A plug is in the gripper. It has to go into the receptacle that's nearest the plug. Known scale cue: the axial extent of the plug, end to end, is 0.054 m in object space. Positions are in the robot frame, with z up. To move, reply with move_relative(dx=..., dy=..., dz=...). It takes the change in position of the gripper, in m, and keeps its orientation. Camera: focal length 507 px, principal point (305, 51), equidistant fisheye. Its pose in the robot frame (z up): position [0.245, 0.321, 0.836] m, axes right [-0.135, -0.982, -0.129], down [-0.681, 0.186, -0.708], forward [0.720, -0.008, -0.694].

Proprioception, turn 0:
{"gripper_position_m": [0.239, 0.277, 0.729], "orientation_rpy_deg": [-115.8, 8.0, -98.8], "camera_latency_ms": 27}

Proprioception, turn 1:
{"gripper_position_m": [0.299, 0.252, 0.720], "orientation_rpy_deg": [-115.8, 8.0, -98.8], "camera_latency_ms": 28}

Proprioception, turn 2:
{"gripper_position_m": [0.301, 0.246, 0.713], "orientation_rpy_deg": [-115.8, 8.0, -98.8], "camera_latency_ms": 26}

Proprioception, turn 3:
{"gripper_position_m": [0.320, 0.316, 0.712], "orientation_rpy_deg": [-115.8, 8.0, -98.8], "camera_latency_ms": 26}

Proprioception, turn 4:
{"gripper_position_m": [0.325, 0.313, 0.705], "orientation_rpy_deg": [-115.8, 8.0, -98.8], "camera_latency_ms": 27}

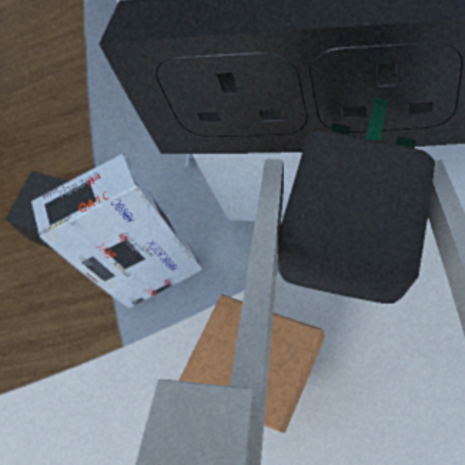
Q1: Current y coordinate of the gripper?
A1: 0.313
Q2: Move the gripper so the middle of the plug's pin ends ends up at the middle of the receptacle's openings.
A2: move_relative(dx=0.005, dy=-0.005, dz=0.006)
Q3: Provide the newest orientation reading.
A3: [-115.8, 8.0, -98.8]
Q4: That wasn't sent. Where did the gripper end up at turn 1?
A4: [0.299, 0.252, 0.720]
